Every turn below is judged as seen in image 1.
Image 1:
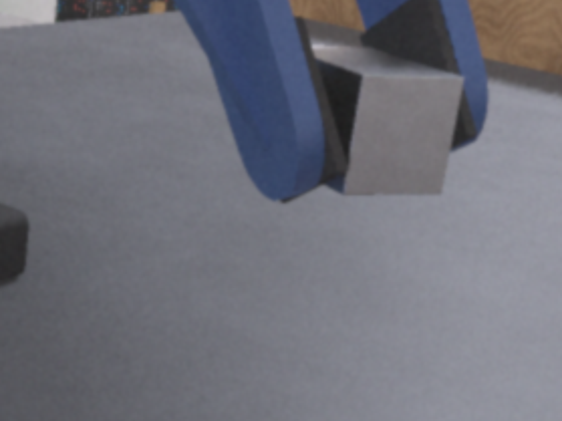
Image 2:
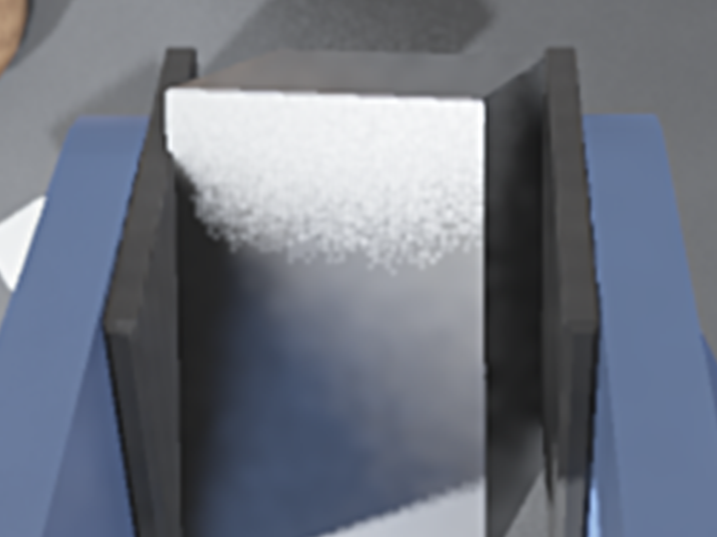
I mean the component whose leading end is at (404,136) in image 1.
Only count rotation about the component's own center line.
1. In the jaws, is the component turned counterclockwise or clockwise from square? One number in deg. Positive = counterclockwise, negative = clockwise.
-14
